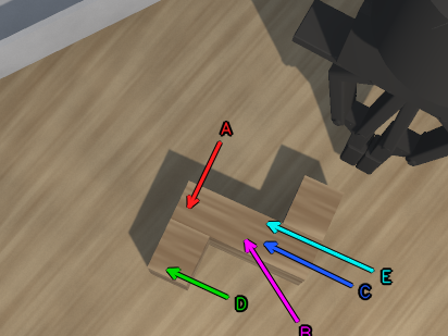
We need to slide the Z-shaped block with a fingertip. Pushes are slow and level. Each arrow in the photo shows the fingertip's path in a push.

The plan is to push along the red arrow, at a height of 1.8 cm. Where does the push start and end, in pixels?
From (219, 142) to (189, 206)

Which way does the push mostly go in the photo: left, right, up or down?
down

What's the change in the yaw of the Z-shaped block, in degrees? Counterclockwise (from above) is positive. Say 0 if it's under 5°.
18
